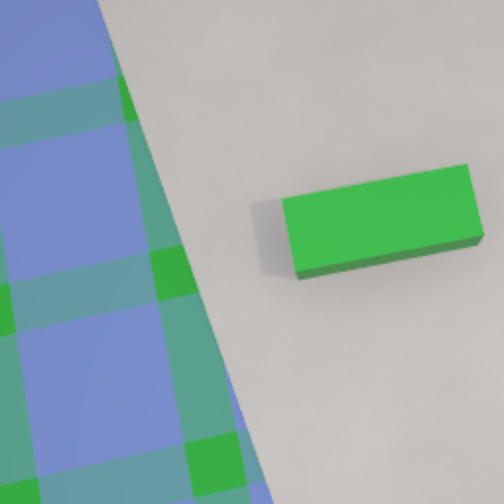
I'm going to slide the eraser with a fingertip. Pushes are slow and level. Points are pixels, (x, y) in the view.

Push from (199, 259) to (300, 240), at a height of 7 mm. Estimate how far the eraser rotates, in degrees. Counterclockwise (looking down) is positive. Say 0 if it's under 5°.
0
